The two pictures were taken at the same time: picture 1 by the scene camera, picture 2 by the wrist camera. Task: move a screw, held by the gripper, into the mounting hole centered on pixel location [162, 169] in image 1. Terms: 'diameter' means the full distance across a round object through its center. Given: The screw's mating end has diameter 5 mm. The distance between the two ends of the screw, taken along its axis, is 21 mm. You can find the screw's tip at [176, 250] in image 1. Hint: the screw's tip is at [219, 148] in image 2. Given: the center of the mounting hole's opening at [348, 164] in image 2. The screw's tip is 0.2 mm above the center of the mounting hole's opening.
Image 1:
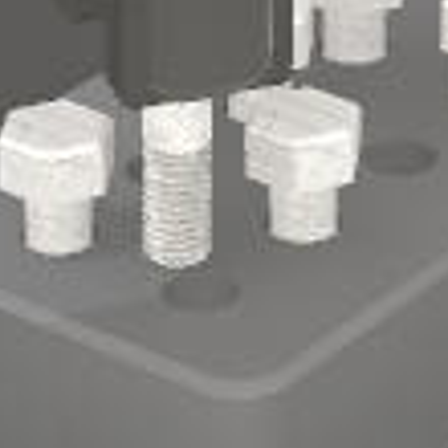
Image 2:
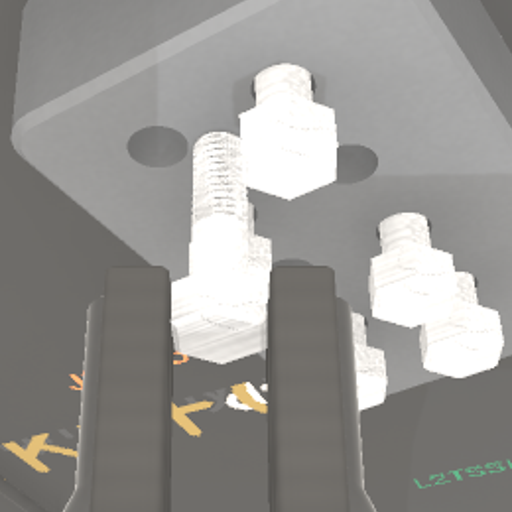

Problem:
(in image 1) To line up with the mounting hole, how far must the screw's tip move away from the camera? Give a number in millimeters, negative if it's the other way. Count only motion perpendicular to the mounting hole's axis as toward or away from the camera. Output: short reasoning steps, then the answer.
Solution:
Image 1: tip at [176, 250], mounting hole at [162, 169]
Image 2: tip at [219, 148], mounting hole at [348, 164]
Let g be the gap along the axis, d the offset away from image 1's camera, and s the offset to the right in image 1
s ≈ 1.0 mm
In image 1 it looks -6.0 mm out along the axis: 0.87 g + 0.5 d = -6.0
In image 2 it looks -11.5 mm across the axis (right is positive): 0.89 d - 0.46 s = -11.5
Solving: g = 0.2 mm, d = -12.4 mm
Answer: 12.4
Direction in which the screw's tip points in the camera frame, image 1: [0.03, 0.83, 0.55]
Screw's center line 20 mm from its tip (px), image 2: [219, 332]
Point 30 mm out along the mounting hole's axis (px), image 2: [380, 448]
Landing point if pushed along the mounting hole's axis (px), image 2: [219, 146]
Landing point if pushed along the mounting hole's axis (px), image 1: [176, 253]
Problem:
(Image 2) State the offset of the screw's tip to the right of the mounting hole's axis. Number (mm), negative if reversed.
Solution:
-11.8
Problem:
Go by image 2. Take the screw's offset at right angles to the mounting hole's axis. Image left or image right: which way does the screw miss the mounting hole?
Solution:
Image left
